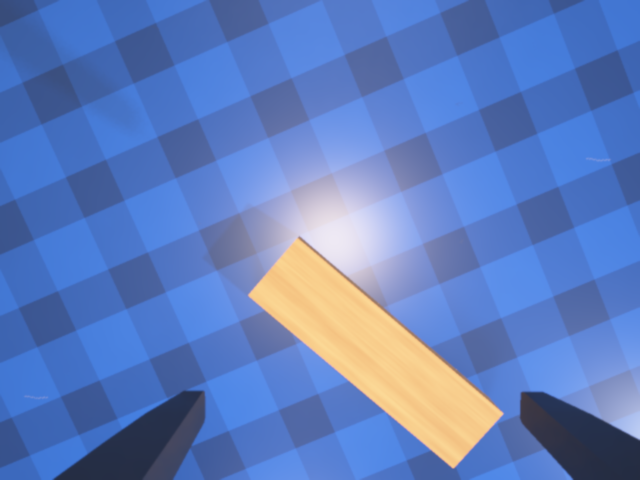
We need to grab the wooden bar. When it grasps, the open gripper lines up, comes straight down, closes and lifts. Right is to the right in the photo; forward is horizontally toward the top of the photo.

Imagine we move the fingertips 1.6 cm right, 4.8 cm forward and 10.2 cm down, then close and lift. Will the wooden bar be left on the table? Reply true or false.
true

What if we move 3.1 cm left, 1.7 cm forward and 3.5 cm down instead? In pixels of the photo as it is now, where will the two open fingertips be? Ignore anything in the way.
(147, 323) and (401, 323)

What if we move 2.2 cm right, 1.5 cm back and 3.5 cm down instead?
(284, 402) and (535, 403)

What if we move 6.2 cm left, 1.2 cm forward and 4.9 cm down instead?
(87, 325) and (321, 326)

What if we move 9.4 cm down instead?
(252, 327) and (441, 327)

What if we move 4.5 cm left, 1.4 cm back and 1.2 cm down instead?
(85, 429) and (373, 430)

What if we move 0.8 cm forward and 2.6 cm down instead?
(223, 352) and (490, 352)

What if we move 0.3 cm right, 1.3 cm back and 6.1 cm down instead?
(246, 375) and (466, 375)
